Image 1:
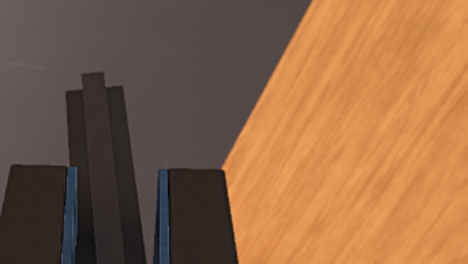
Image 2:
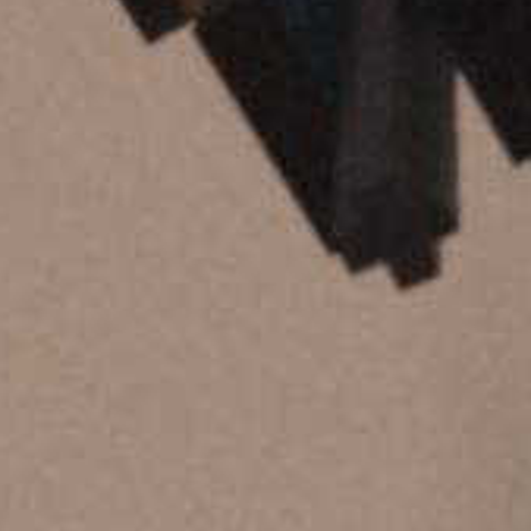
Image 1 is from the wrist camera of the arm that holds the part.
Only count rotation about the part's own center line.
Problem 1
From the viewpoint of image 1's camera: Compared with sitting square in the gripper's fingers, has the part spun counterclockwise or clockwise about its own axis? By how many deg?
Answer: 5 deg counterclockwise

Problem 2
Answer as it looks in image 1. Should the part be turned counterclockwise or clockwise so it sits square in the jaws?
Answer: clockwise

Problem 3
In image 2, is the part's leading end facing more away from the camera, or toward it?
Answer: toward
